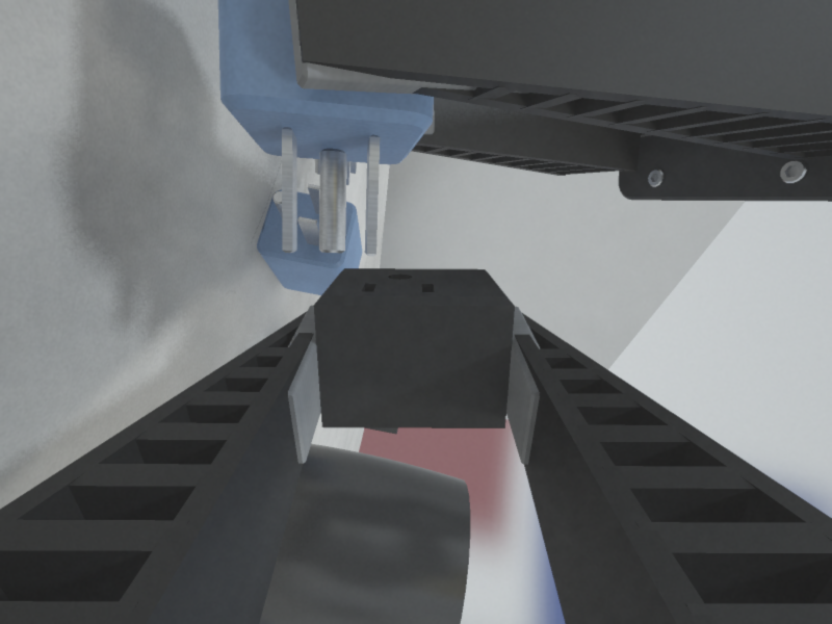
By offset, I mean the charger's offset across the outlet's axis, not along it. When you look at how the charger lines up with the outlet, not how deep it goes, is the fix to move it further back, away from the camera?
Yes
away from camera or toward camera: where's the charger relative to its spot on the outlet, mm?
toward camera, 19.7 mm
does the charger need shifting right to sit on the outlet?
yes
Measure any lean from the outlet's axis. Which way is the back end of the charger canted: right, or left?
It's canted right.
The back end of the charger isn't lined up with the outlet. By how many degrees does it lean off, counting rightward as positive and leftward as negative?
+3°
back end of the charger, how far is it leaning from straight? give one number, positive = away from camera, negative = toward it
+8°
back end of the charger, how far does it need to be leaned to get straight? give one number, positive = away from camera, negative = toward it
-8°
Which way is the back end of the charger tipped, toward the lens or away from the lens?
Away from the lens
